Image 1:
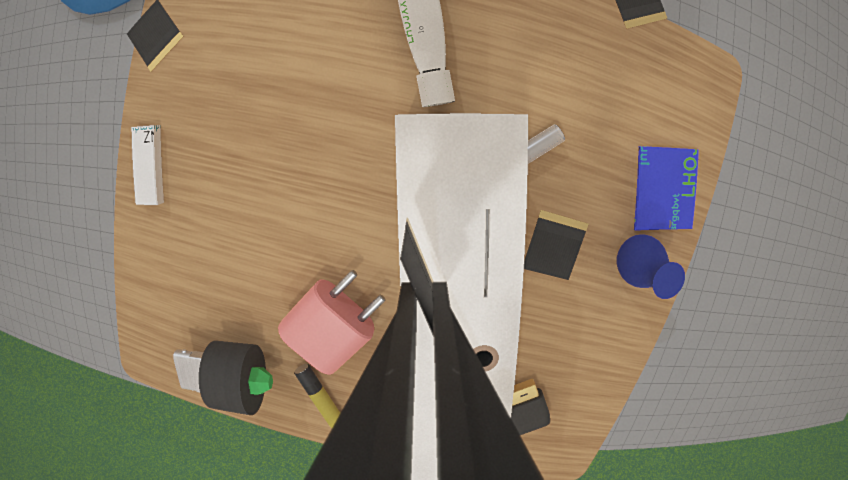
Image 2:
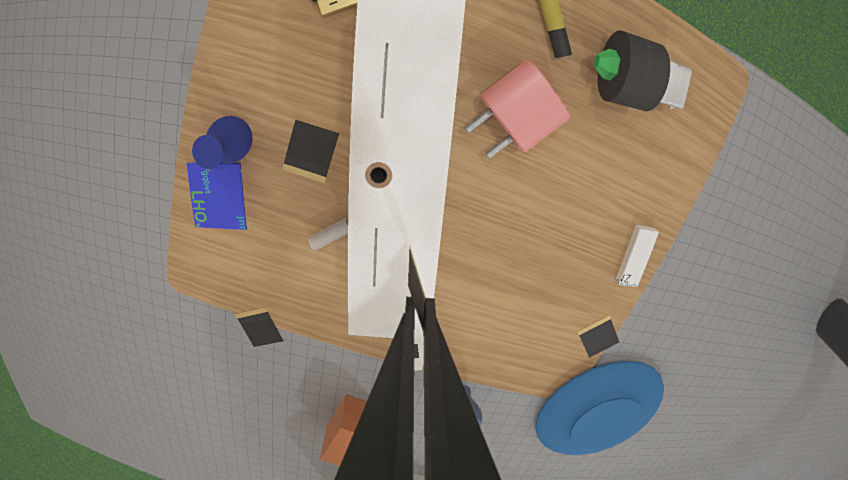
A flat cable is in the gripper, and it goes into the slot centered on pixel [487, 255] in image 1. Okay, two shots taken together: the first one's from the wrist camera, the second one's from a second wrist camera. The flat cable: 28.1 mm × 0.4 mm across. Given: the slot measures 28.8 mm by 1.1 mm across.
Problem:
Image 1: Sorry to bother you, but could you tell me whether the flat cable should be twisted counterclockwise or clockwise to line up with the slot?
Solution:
Clockwise
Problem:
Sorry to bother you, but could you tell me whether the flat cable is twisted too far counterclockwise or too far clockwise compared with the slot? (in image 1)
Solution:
Counterclockwise
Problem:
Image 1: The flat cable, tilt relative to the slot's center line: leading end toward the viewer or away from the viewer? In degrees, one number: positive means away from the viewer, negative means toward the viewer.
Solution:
-2
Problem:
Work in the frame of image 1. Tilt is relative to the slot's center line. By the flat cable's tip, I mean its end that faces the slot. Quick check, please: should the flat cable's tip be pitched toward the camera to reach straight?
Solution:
No
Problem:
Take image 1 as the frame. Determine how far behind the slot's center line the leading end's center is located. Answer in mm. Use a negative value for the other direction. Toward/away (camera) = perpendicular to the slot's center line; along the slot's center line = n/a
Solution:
-5.0
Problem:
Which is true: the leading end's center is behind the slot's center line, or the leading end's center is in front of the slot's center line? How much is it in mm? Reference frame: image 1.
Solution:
in front, 5.0 mm
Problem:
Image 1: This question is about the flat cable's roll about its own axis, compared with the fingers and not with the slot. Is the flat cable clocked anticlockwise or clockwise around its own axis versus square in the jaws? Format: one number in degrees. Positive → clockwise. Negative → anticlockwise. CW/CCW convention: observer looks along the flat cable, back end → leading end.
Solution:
-20
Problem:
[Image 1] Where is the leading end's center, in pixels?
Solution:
[425, 261]
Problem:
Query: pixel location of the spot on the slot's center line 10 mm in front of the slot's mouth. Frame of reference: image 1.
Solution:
[491, 265]
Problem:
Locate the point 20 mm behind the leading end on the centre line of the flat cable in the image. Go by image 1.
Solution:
[424, 291]
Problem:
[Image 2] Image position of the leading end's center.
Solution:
[419, 274]
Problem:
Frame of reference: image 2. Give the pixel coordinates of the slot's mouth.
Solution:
[375, 258]
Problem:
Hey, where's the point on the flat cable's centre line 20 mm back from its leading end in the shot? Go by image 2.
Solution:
[419, 299]
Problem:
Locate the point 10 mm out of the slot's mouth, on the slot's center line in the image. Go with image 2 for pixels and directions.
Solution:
[372, 270]
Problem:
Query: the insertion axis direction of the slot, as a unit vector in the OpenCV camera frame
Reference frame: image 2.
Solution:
[-0.01, -0.44, 0.90]
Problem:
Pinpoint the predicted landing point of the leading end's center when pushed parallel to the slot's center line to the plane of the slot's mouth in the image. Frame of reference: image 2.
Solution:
[419, 264]
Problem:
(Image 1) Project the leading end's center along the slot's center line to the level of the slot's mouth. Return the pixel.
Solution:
[425, 252]
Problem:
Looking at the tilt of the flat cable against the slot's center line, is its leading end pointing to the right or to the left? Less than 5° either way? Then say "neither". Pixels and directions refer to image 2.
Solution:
neither
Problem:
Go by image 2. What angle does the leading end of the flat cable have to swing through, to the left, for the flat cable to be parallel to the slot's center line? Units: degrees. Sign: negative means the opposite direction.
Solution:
0
